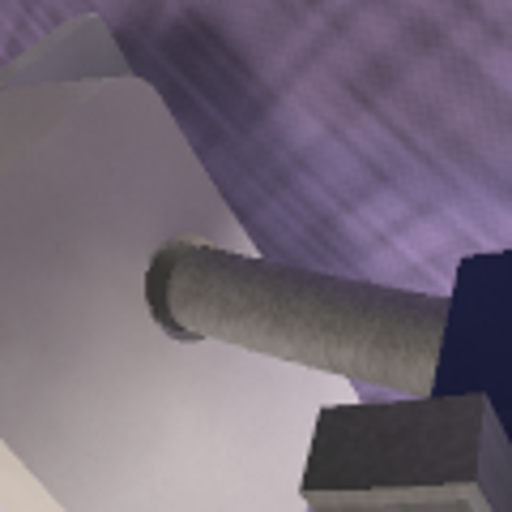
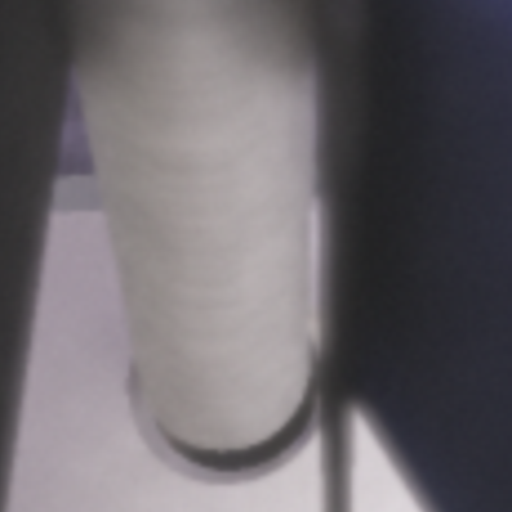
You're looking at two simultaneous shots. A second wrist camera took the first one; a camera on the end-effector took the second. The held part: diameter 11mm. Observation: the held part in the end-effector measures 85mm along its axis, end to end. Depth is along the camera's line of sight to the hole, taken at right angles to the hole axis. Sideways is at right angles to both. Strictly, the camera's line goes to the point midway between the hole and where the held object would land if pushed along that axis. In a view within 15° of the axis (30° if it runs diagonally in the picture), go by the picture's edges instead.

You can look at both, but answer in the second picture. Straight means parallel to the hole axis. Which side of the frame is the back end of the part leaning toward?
Right
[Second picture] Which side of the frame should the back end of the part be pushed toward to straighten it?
Left
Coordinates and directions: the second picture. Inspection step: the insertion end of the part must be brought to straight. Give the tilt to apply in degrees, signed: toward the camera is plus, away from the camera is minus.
5°
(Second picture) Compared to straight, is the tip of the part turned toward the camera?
No
